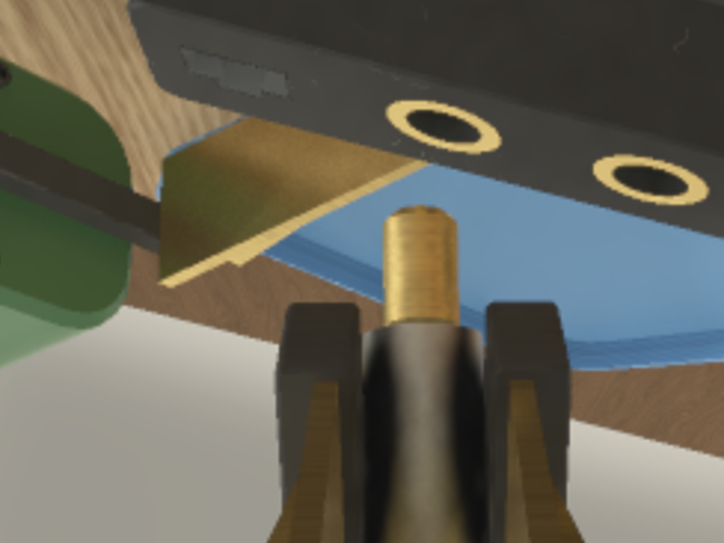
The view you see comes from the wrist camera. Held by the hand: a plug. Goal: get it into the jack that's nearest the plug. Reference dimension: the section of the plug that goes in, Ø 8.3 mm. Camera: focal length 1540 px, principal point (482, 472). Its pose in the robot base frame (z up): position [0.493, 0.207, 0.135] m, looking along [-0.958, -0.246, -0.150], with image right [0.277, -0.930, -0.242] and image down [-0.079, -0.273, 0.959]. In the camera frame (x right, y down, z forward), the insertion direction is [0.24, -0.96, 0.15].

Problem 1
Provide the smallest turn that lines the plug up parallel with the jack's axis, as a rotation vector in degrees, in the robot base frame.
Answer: [-15, -4, 0]
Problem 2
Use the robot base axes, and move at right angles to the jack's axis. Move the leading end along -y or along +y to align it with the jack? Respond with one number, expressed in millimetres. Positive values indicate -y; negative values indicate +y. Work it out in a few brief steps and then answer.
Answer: Move right ≈ 0.1 mm, along [0.17, -0.99, 0.00]
Move farther from the camera ≈ 3.8 mm, along [-0.99, -0.17, 0.00]
y: 0.1 × -0.99 + 3.8 × -0.17 = -0.7 mm
=> +0.7
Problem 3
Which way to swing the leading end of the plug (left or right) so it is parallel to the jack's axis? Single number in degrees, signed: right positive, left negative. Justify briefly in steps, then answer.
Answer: Leading end at (419, 213)
30 mm back along its center line: (424, 483)
If it were straight, that would be at (350, 474)
The difference has a component of 73.8 px right
At about 9.34 px/mm, that's 73.8 / 9.34 = 7.9 mm
Its tail end leans asin(7.9 / 30) = 15° that way, so its leading end points left
=> +15
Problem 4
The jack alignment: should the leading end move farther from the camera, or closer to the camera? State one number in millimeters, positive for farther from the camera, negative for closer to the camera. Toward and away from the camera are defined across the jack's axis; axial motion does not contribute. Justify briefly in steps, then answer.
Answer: Leading end at (419, 213), jack at (443, 126)
Gap along the axis ≈ 11.8 mm
Pushed straight in, it lands at (446, 114)
Its miss has a component of 12.1 px closer to the camera
Scale that way ≈ 3.21 px/mm
Offset = 12.1 / 3.21 = 3.8 mm
=> +3.8
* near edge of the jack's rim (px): (447, 112)
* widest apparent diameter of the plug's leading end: 52 px
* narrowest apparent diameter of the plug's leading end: 16 px
